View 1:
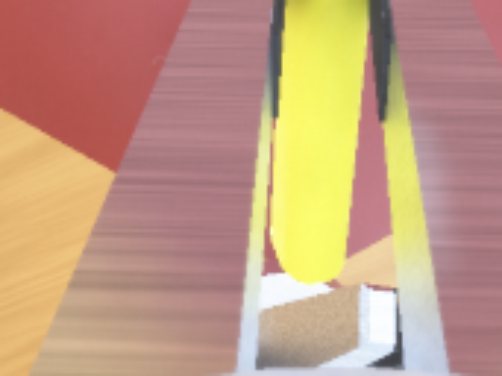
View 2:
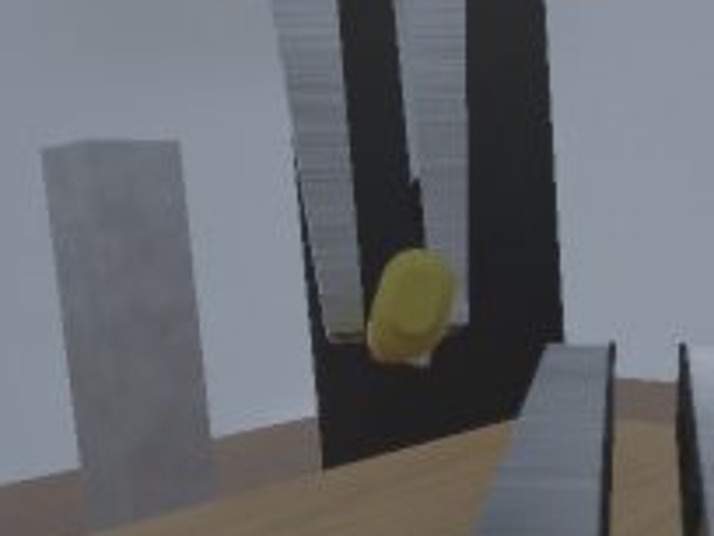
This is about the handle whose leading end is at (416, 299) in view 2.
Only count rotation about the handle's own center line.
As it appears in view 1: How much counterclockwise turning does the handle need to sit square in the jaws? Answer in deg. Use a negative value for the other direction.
-19.2

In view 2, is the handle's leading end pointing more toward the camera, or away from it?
toward
